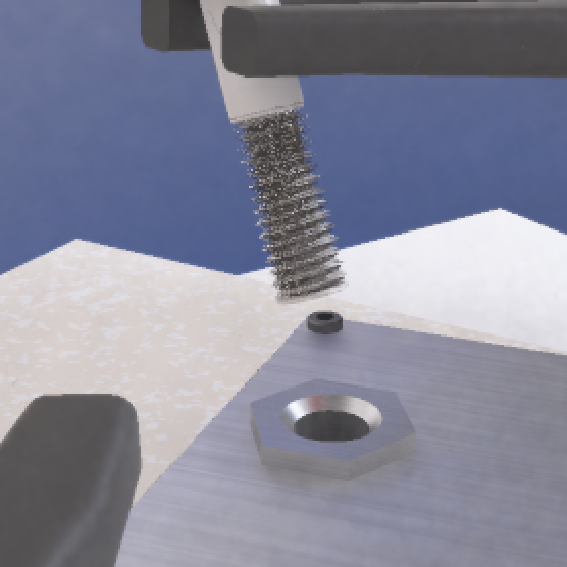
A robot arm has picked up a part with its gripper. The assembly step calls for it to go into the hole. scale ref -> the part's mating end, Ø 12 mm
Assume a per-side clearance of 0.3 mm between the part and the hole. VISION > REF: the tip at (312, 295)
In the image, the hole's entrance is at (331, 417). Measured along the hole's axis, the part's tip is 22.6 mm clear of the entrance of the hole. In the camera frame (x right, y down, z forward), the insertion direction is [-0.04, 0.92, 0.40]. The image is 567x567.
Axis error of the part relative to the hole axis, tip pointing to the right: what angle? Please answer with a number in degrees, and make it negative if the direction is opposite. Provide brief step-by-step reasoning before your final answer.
Tip at (312, 295)
30 mm back along its center line: (265, 104)
If it were straight, that would be at (316, 106)
The difference has a component of 52.1 px to the left
At about 6.72 px/mm, that's 52.1 / 6.72 = 7.8 mm
Its rear end leans asin(7.8 / 30) = 15° that way, so its tip points to the right
Answer: 15
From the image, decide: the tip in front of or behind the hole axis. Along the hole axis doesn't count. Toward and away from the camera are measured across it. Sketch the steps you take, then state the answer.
Tip at (312, 295), hole at (331, 417)
Gap along the axis ≈ 22.6 mm
Pushed straight in, it lands at (310, 423)
Its miss has a component of 6.7 px toward the viewer
Scale that way ≈ 2.91 px/mm
Offset = 6.7 / 2.91 = 2.3 mm
Answer: In front
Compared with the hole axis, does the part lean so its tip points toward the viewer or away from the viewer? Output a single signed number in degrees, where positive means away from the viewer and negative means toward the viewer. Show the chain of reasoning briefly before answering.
If it were straight, the part would be seen about 67° from end-on
It's seen about 83° from end-on
Its rear end leans 83 - 67 = 16° away from the viewer, so its tip points toward the viewer
Answer: -16
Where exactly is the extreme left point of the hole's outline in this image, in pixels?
(293, 416)
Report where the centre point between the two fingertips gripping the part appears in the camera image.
(194, 29)
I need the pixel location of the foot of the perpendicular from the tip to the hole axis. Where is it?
(334, 290)
